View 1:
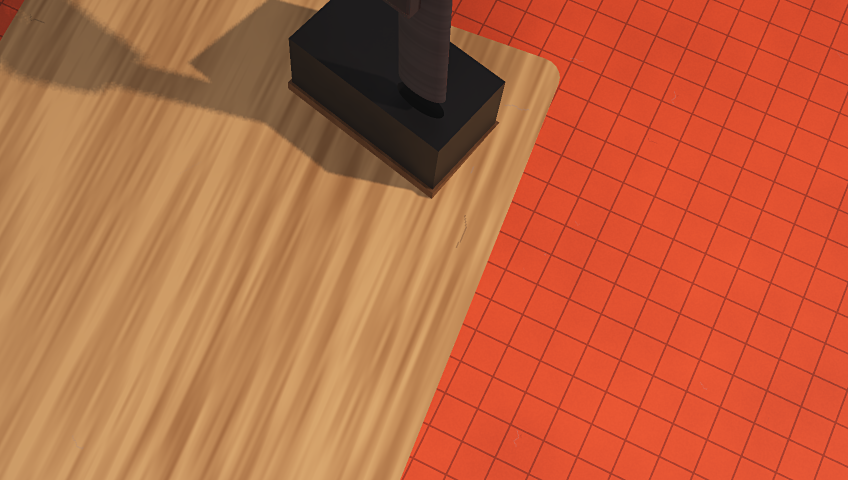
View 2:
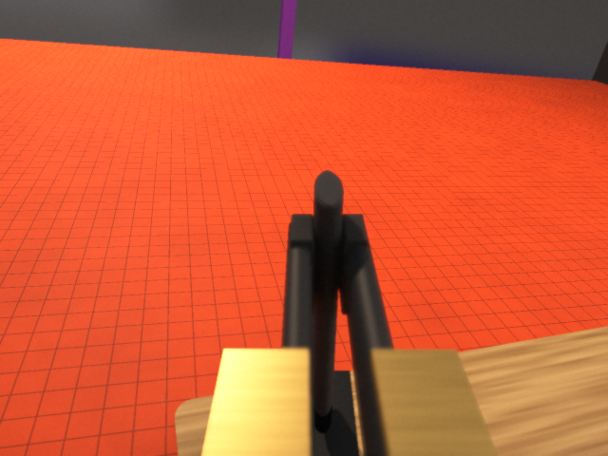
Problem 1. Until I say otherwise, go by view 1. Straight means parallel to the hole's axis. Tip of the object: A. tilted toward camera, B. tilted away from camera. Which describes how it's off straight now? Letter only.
A
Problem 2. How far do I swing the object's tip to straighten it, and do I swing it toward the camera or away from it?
2°, away from the camera
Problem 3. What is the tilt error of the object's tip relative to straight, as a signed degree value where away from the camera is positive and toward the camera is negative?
-2°
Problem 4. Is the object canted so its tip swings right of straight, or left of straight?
Right
